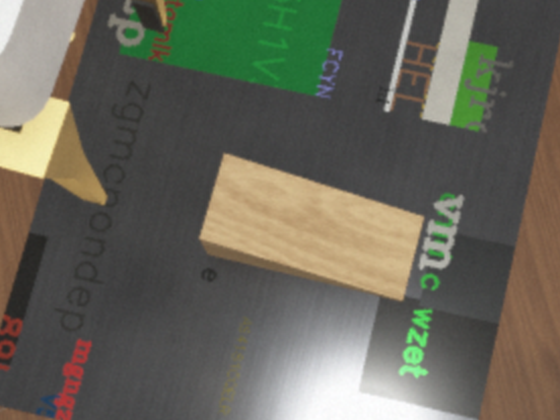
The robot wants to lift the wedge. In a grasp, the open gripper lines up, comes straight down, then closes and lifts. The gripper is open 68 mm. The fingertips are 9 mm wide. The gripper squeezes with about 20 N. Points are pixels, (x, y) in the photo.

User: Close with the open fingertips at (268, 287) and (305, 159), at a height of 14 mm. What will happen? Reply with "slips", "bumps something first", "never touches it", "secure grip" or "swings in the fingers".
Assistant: secure grip
